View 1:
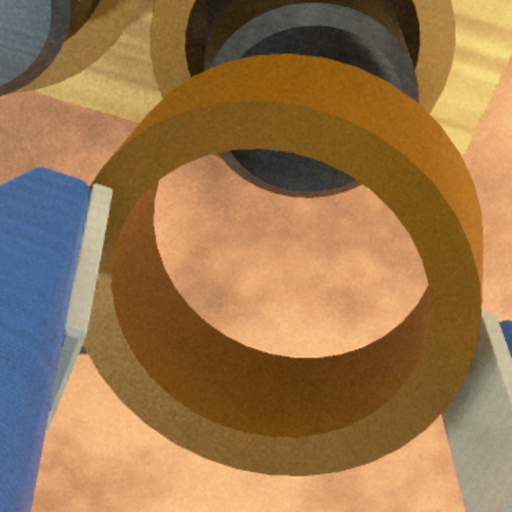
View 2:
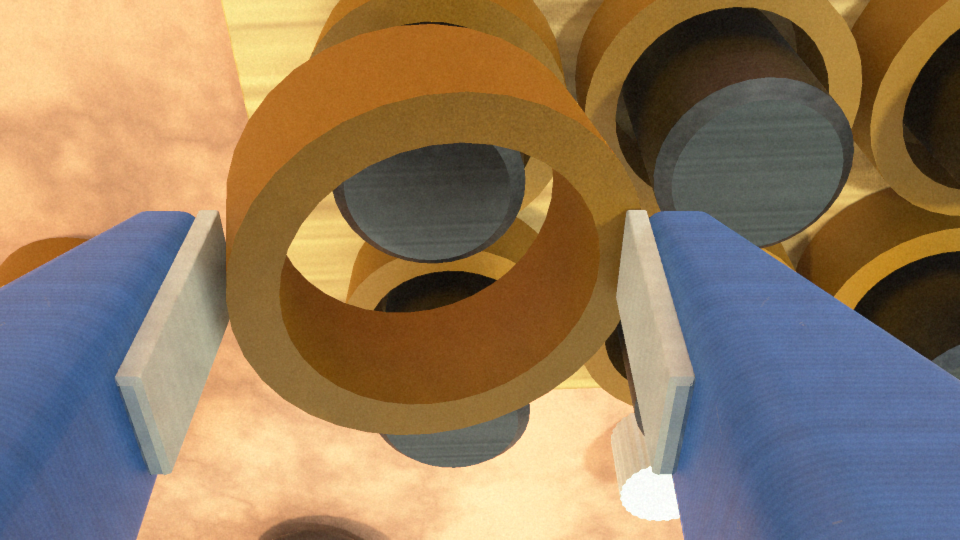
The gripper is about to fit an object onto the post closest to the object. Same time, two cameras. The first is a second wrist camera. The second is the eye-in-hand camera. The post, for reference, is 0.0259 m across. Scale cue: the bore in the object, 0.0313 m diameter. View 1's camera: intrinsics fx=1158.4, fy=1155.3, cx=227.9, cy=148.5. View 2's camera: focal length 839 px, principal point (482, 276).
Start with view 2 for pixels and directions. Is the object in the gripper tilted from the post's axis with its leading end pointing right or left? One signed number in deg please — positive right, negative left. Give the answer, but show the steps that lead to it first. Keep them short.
Leading end at (417, 202)
10 mm back along its center line: (434, 254)
If it were straight, that would be at (411, 253)
The difference has a component of 23.3 px right
At about 9.89 px/mm, that's 23.3 / 9.89 = 2.4 mm
Its back end leans asin(2.4 / 10) = 14° that way, so its leading end points left
Answer: -14

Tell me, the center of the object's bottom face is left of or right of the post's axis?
Left

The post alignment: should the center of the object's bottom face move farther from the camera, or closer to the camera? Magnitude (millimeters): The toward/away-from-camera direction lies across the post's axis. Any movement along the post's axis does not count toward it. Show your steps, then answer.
View 2: leading end at (417, 202), post at (427, 191)
View 1: leading end at (292, 232), post at (311, 111)
Let g be the gap along the axis, d the offset away from view 2's camera, and s the offset to the right in view 2
s ≈ -1.0 mm
In view 2 it looks 1.3 mm out along the axis: 0.51 g + 0.86 d + 0.01 s = 1.3
In view 1 it looks 12.8 mm out along the axis: 0.44 g - 0.71 d - 0.55 s = 12.8
Solving: g = 15.5 mm, d = -7.7 mm
Answer: Farther, 7.7 mm

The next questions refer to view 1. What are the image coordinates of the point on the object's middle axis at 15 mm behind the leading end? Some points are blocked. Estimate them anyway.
(267, 297)

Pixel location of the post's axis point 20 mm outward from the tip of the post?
(323, 196)

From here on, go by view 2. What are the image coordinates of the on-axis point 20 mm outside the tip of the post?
(418, 282)

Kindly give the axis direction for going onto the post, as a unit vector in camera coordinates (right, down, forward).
[0.00, -0.59, 0.81]

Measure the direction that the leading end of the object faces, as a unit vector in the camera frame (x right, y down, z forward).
[-0.23, -0.59, 0.77]

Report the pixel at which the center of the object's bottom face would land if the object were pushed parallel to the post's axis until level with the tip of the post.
(425, 138)

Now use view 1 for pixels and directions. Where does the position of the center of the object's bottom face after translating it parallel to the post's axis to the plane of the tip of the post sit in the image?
(286, 164)

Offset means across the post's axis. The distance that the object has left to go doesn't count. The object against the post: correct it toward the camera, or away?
toward the camera
